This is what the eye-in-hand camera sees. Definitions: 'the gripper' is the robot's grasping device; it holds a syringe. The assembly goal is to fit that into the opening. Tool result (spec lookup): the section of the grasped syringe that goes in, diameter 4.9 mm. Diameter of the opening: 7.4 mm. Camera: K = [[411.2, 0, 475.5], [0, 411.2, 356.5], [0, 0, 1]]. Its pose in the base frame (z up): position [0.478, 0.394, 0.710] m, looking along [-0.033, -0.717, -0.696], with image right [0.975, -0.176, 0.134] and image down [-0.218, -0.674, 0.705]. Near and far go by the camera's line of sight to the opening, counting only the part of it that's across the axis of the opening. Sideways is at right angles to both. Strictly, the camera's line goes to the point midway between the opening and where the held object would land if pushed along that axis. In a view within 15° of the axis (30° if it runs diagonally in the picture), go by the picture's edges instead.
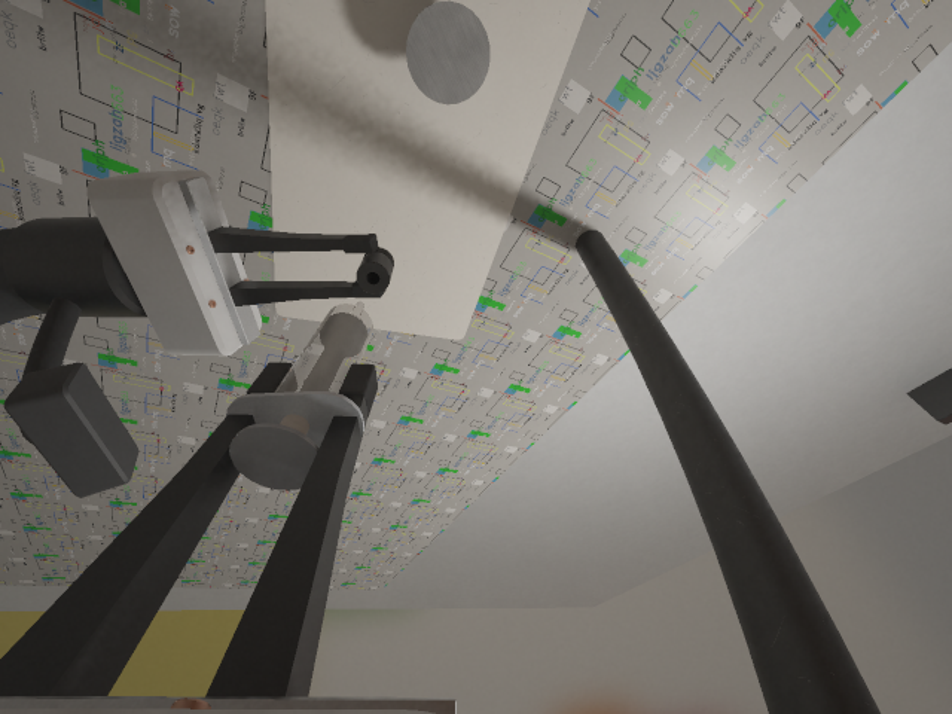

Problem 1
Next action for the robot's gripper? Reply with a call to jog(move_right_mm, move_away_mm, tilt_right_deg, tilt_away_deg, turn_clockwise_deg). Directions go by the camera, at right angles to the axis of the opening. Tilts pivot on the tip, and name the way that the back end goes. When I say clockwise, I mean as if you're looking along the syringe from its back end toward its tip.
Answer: jog(1.2, -0.6, 4, -3, 0)
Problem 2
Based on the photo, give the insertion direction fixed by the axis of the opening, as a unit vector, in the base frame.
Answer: [0.00, -0.25, -0.97]
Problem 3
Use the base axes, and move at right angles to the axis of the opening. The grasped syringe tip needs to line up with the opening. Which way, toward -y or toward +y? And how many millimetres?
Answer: 0 mm
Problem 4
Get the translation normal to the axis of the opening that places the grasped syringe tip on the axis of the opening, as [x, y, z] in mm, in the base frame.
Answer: [1.3, -0.2, 0.1]
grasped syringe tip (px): (360, 304)
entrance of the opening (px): (373, 278)
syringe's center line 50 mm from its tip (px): (331, 359)
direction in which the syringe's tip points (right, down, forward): [-0.01, -0.53, 0.85]
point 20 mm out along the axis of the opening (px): (368, 291)
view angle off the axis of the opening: 22°
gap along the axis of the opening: 37 mm
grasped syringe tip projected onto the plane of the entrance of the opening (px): (370, 278)
